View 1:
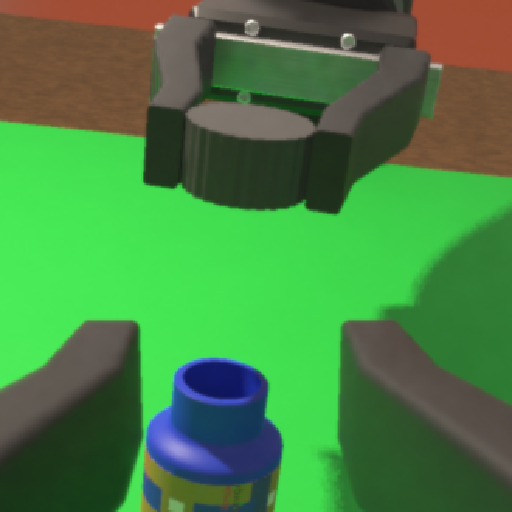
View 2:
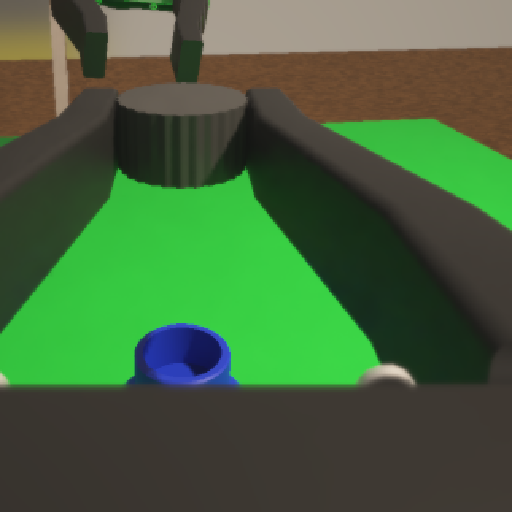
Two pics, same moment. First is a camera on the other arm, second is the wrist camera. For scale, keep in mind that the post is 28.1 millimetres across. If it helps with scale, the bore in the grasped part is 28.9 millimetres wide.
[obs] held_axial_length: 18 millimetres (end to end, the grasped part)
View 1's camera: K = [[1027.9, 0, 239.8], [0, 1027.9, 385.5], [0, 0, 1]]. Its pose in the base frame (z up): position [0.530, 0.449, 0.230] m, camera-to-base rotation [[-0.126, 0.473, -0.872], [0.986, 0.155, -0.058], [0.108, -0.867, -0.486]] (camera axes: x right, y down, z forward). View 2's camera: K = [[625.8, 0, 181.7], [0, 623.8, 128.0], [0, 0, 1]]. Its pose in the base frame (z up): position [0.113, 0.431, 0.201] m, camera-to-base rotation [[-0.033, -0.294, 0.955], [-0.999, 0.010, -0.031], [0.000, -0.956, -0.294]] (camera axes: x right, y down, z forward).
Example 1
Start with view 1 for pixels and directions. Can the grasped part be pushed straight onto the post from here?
Yes. It's lined up and straight, so guide it straight on.
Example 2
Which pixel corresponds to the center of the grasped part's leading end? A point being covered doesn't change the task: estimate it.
x=243, y=188
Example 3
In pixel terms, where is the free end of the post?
x=221, y=379
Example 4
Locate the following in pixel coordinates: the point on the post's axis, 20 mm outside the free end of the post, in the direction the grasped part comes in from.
x=228, y=318
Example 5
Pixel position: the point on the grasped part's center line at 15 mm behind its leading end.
x=249, y=132
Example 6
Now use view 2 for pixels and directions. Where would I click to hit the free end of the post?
x=182, y=350
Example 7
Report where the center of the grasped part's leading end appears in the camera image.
x=182, y=164
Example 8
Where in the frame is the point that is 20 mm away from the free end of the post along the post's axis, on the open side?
x=182, y=290
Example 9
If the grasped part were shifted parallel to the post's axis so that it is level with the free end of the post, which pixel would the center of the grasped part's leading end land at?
x=182, y=350
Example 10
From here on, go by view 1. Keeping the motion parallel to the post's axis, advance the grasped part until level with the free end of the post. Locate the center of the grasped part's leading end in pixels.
x=221, y=379
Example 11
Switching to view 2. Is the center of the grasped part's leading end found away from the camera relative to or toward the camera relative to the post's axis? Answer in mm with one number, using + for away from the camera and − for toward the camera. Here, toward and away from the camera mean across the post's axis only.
0.1
